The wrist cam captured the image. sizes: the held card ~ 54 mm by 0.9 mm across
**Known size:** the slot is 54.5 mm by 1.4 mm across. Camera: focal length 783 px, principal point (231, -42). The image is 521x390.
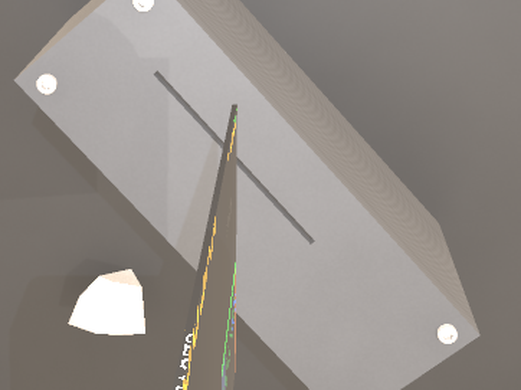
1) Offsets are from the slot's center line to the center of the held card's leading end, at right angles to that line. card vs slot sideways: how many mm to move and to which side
1 mm, left

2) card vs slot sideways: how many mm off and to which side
1 mm, right

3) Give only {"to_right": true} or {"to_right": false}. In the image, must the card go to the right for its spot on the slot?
{"to_right": false}

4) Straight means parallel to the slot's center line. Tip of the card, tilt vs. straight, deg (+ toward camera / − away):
-2°

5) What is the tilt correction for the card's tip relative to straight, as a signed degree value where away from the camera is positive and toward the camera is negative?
-2°

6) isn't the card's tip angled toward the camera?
no

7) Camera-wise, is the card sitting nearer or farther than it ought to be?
farther

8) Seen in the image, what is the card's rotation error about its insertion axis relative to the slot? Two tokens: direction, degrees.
clockwise 41
